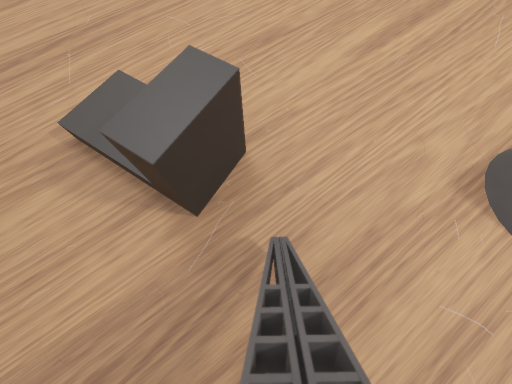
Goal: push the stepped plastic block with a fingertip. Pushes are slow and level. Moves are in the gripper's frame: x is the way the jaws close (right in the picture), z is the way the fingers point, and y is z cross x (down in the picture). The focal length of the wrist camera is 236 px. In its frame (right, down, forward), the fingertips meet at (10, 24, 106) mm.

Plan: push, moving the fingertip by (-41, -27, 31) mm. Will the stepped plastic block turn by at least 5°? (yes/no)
no

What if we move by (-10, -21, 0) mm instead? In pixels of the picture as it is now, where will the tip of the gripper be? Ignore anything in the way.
(256, 205)

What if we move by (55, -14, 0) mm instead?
(408, 215)

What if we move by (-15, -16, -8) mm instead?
(242, 225)
